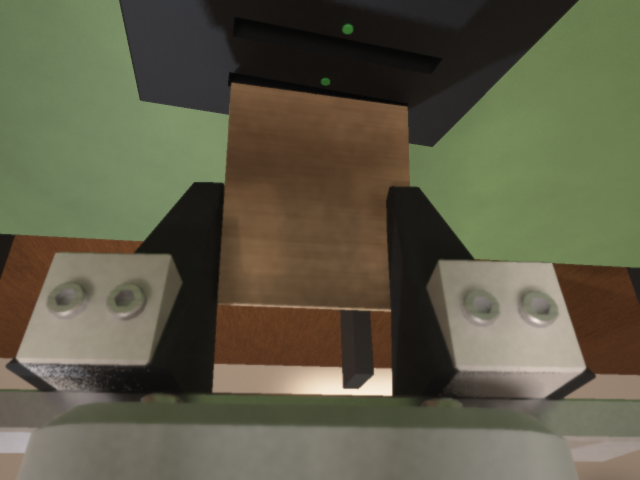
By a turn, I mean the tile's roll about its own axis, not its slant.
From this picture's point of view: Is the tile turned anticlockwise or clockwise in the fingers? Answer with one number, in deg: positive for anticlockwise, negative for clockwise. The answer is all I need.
-11.9
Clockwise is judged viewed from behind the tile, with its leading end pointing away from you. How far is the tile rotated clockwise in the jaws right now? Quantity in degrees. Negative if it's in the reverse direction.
11.9
